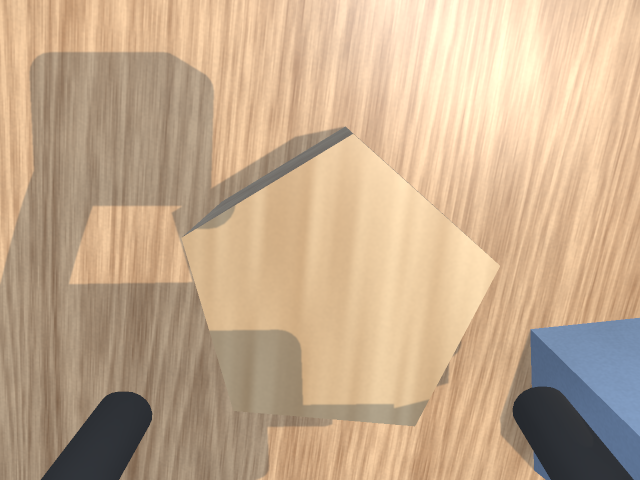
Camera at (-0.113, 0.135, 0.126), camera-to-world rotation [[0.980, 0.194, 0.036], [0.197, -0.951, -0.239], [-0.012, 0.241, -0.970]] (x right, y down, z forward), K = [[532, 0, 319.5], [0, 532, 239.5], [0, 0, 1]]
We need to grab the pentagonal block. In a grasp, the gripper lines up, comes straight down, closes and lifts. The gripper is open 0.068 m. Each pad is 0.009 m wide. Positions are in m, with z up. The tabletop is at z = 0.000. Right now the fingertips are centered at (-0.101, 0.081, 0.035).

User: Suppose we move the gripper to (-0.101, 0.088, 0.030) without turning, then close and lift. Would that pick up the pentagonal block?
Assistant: Yes
